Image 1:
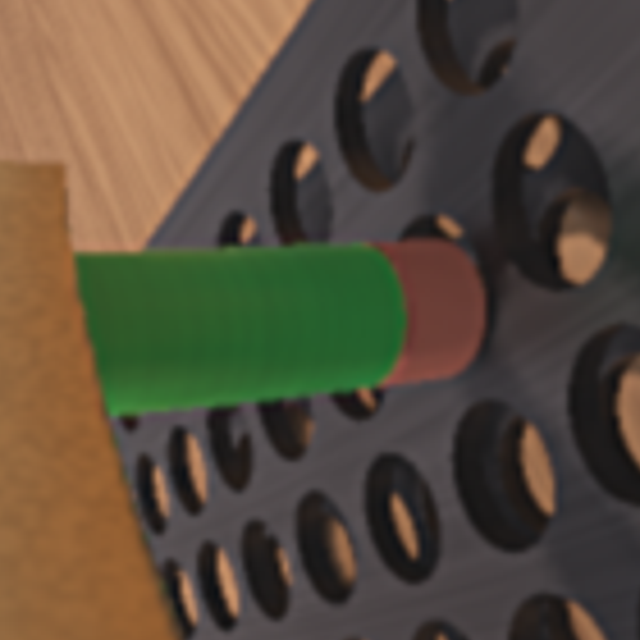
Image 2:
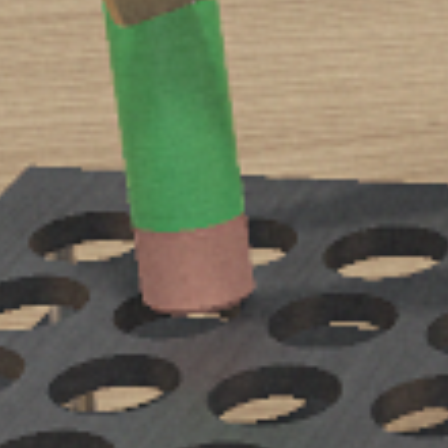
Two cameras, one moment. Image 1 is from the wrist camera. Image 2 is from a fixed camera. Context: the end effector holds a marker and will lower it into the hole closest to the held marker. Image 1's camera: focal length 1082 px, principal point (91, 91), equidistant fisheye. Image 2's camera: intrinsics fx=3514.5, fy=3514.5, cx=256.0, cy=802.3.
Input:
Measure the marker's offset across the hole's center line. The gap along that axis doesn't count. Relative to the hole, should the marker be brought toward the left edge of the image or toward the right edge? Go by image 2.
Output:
It should be brought toward the left edge.
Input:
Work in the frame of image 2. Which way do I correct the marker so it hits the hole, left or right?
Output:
left
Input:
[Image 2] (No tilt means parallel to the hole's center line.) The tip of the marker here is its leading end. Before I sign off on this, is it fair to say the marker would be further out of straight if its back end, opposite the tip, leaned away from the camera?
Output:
Yes
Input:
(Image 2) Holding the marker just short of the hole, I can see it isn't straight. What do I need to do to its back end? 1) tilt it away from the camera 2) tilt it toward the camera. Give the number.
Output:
2
